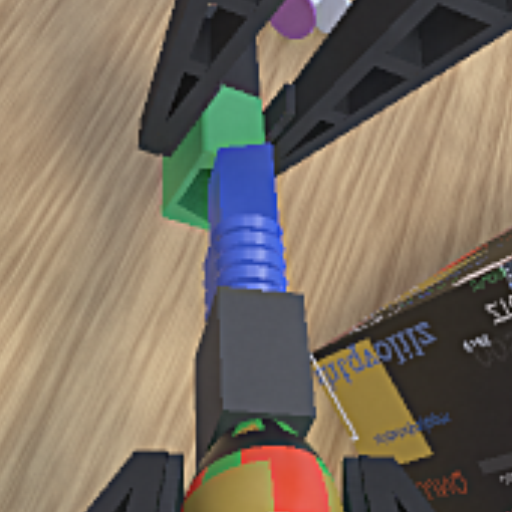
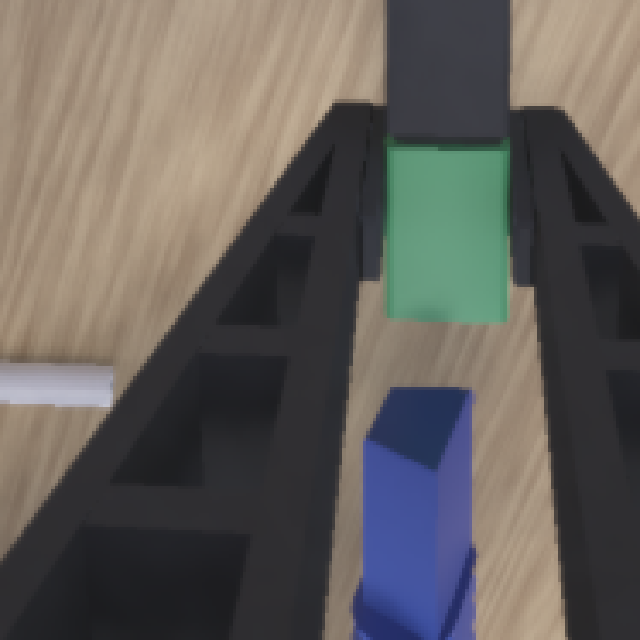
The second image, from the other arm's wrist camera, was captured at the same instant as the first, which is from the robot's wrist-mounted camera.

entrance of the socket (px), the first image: [213, 194]
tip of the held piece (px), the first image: [237, 168]
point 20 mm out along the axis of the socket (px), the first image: [216, 279]
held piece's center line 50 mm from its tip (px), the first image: [252, 432]
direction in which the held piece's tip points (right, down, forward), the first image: [-0.04, -0.74, 0.67]
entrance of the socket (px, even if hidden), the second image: [446, 273]
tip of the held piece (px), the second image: [416, 419]
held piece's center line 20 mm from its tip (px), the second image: [415, 596]
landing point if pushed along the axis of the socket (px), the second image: [416, 348]
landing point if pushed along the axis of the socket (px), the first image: [235, 136]
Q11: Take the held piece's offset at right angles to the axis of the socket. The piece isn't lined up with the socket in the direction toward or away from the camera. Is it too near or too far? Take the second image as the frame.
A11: Too near
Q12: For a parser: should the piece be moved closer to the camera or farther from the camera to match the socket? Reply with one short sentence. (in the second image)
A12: It should be moved farther from the camera.
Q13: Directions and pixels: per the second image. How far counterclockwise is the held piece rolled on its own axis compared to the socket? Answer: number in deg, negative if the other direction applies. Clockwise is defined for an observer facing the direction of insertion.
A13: 15
